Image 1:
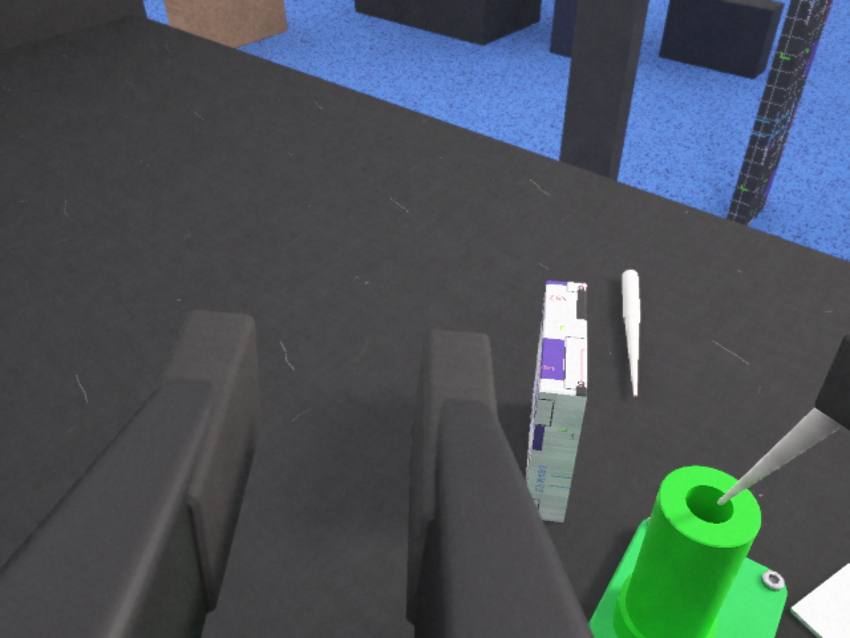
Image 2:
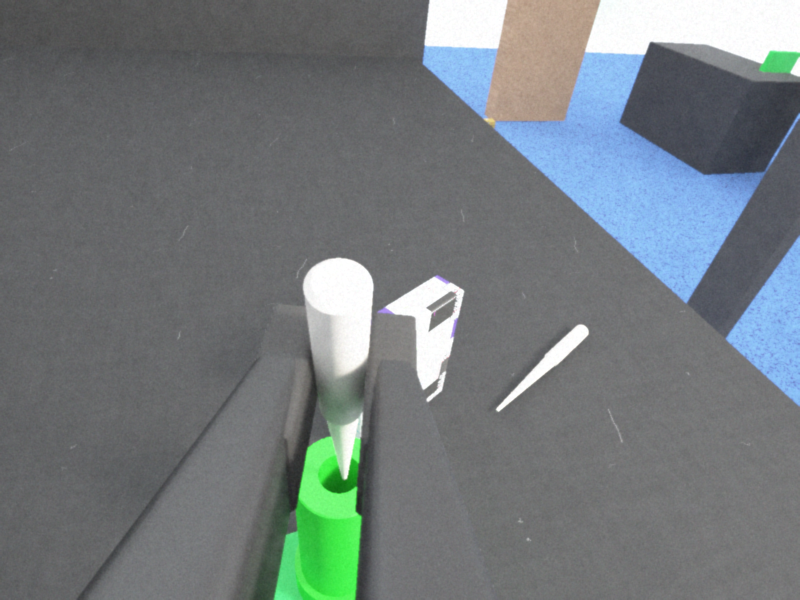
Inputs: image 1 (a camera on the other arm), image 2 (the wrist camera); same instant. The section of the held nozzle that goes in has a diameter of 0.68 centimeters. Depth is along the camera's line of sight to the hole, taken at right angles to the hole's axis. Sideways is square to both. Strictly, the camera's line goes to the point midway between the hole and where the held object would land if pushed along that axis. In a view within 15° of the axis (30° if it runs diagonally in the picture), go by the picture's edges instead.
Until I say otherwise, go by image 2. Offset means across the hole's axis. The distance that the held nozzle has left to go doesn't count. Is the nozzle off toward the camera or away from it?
toward
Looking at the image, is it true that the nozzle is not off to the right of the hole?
No
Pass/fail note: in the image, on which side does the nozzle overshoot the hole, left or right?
Right
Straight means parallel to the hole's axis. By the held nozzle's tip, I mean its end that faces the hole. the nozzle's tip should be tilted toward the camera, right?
yes
